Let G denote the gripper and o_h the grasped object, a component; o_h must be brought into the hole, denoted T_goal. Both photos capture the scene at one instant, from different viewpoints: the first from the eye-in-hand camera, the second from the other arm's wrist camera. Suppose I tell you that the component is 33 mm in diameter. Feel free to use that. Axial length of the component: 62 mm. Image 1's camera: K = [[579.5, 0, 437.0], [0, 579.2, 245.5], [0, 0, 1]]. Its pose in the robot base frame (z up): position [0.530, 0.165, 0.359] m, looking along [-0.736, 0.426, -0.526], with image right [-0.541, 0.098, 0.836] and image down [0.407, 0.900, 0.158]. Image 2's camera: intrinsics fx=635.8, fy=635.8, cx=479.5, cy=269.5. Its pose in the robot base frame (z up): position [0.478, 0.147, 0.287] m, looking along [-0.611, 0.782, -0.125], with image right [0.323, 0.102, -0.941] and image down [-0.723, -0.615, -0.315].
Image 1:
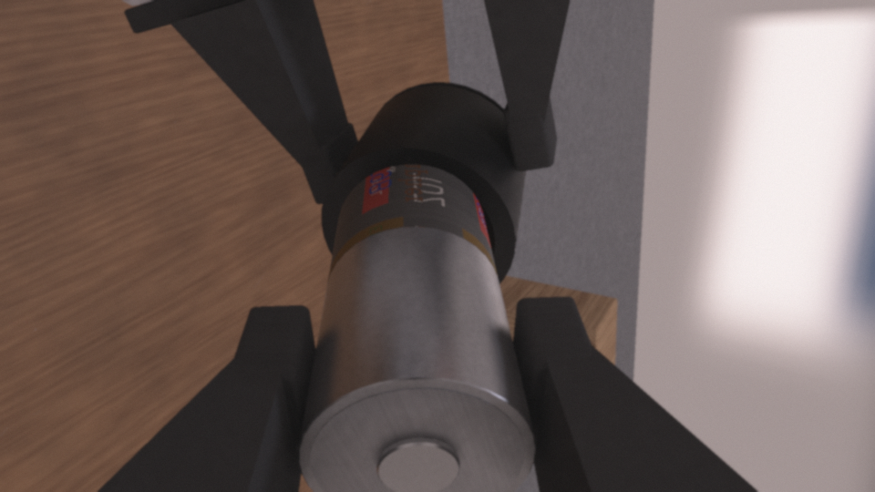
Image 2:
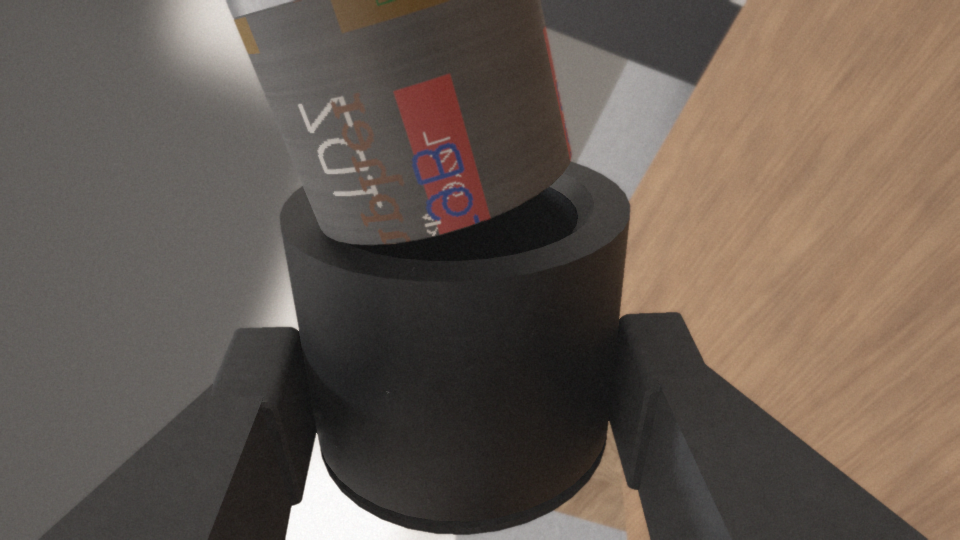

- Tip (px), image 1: (411, 229)
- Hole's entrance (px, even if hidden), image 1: (416, 237)
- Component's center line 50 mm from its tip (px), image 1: (416, 401)
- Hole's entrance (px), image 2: (456, 198)
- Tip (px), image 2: (444, 184)
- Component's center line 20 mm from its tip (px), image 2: (395, 23)
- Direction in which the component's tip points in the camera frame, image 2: [0.26, 0.86, 0.45]
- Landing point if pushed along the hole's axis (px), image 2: (446, 212)
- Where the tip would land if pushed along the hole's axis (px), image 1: (415, 220)
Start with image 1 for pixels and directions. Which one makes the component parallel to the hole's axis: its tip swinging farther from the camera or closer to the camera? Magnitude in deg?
Closer, 7 degrees
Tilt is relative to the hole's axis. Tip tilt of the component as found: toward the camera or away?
As found, the tip is tilted 7° away from the camera.
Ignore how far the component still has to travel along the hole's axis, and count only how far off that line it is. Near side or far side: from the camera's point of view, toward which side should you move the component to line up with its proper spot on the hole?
Far side
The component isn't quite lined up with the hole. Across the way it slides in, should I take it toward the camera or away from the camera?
away
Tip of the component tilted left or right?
Left
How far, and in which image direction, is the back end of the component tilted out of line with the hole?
12° to the right
